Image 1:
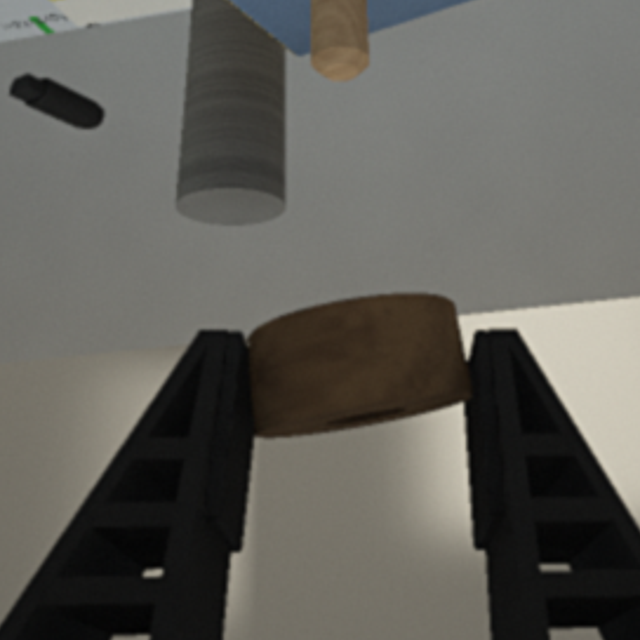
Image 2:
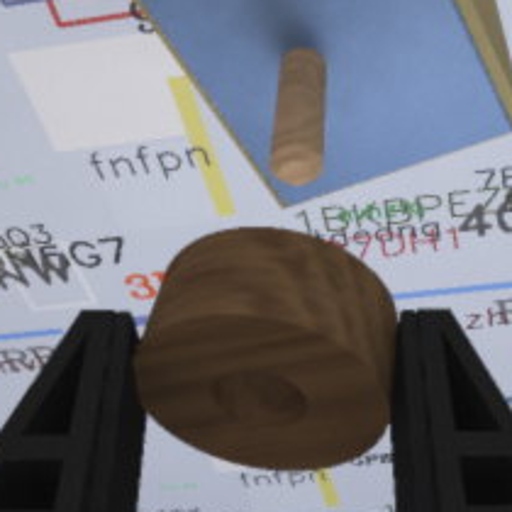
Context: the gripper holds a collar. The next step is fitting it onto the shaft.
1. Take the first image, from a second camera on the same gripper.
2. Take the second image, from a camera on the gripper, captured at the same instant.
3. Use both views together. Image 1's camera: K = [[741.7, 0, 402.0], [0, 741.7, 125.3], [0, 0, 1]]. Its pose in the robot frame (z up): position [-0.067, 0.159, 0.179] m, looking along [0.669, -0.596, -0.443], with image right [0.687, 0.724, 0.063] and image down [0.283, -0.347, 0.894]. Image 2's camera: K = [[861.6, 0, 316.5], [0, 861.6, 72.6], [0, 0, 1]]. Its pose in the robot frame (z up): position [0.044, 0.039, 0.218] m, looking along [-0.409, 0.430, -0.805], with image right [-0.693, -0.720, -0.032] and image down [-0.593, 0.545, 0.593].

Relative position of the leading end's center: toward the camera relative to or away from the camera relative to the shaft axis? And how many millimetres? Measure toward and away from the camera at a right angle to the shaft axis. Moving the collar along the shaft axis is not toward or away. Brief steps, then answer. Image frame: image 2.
Image 2: leading end at [278, 308], shaft at [295, 172]
Image 1: leading end at [352, 322], shaft at [340, 72]
Let g be the gap along the axis, d the offset away from image 2's camera, and s the offset to the right in image 2
s ≈ -0.7 mm
In image 2 it looks 14.1 mm out along the axis: 0.68 g + 0.73 d = 14.1
In image 1 it looks 29.7 mm out along the axis: 0.86 g - 0.51 d - 0.01 s = 29.7
Solving: g = 29.6 mm, d = -8.3 mm
So: 8.3 mm toward

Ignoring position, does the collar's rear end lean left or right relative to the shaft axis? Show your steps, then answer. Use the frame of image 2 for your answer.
Leading end at [278, 308]
10 mm back along its center line: [260, 393]
If it were straight, that would be at [271, 394]
The difference has a component of 11.5 px left
At about 10.53 px/mm, that's 11.5 / 10.53 = 1.1 mm
Its rear end leans asin(1.1 / 10) = 6° that way, so its leading end points right
So: Left

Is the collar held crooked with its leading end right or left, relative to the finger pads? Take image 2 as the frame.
Right
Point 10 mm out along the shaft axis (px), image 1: [343, 144]
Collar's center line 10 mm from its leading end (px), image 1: [365, 410]
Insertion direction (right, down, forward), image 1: [-0.06, -0.89, 0.44]
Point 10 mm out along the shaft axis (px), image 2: [291, 226]
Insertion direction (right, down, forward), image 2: [0.03, -0.59, 0.80]
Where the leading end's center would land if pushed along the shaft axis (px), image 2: [293, 126]
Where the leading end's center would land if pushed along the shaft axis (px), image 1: [345, 103]
